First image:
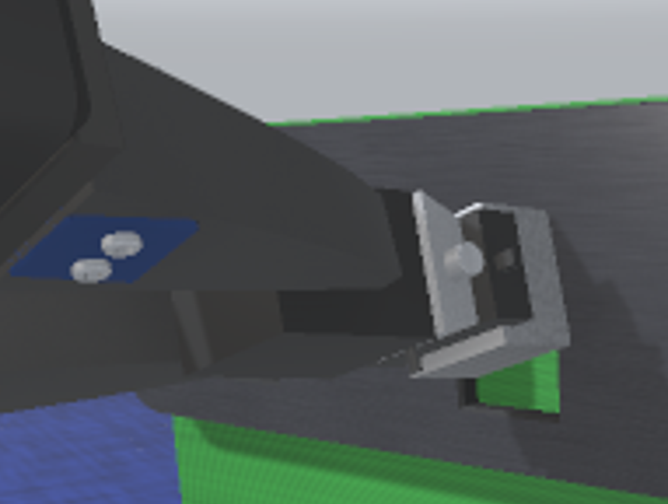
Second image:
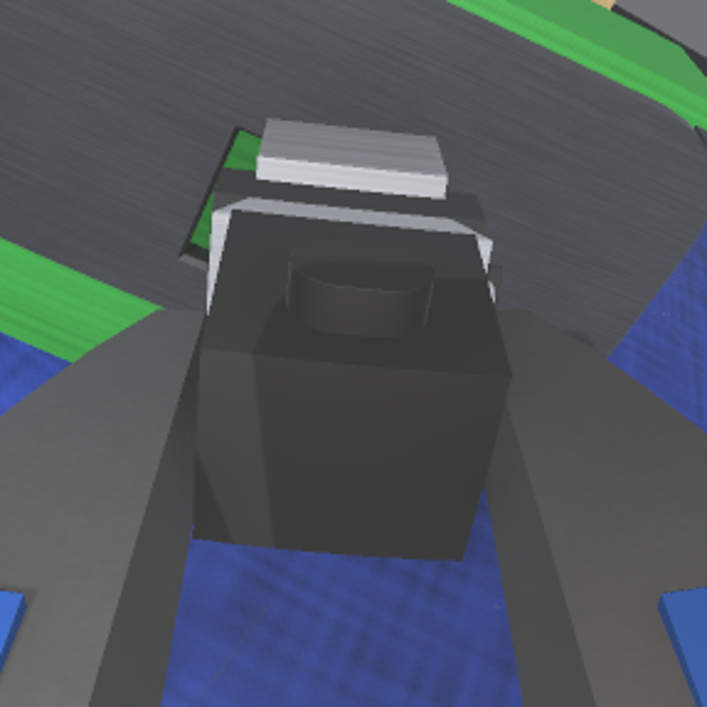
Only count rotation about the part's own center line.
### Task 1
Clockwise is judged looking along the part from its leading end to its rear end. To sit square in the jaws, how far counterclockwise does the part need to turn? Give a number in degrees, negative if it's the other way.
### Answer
-6.7
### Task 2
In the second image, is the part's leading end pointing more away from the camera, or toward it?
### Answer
Away
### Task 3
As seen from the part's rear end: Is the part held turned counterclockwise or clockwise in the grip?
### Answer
Clockwise
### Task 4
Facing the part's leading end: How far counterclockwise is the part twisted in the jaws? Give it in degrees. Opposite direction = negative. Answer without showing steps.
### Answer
6.7
